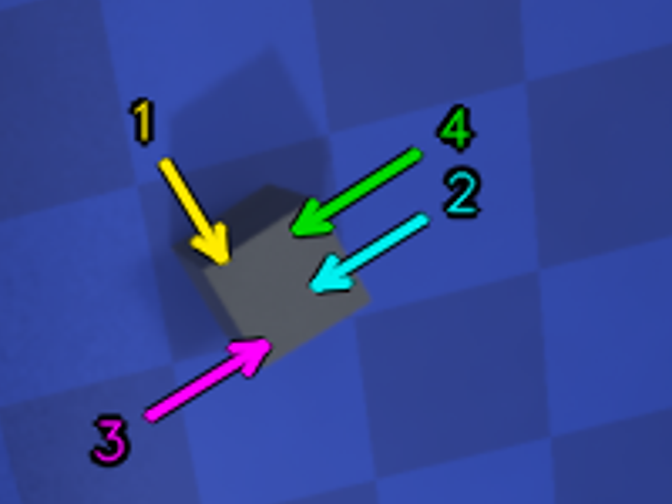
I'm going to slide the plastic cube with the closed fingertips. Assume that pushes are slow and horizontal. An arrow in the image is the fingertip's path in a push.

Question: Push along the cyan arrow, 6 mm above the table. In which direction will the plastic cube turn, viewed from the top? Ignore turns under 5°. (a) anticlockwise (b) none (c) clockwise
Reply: c
